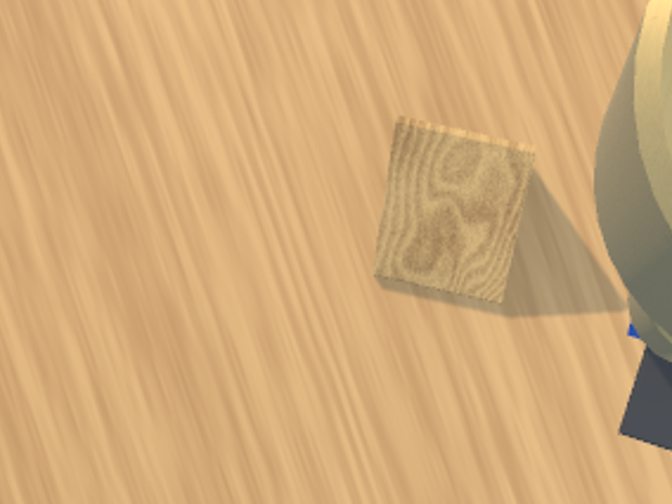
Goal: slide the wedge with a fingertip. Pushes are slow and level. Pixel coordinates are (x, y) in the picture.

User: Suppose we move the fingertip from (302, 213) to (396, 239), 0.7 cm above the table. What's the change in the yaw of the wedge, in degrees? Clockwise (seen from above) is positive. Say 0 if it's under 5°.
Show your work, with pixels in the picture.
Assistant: In the picture, it goes mostly right.
The center of mass is at (456, 196).
The push's line passes below the center of mass.
Pushing right, below the center of mass, turns it counterclockwise.
Answer: -11
